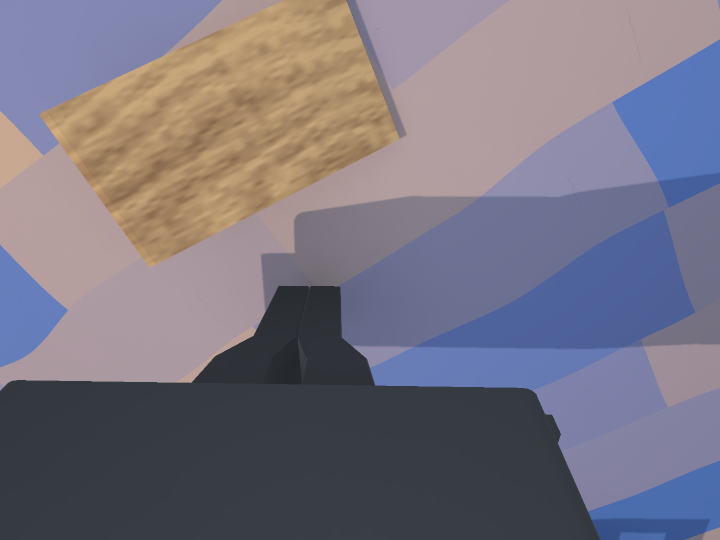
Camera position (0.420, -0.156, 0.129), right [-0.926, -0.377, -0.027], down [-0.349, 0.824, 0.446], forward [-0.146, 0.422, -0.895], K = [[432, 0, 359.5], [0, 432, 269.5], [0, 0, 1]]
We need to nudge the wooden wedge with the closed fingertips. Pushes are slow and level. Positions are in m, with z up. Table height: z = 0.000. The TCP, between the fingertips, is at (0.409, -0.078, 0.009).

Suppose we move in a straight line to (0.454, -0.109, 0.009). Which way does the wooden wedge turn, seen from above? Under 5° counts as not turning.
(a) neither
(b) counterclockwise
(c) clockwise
c

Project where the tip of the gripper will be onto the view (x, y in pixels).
(198, 176)

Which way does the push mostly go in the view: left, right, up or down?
up

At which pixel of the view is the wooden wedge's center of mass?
(213, 139)

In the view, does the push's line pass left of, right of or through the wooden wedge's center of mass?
Left of it

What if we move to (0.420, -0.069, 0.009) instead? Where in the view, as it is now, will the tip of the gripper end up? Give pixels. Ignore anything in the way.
(270, 323)

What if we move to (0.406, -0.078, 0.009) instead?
(319, 316)

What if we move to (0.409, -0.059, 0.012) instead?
(292, 360)

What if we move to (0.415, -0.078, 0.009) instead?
(292, 307)

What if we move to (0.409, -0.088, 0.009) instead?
(321, 290)
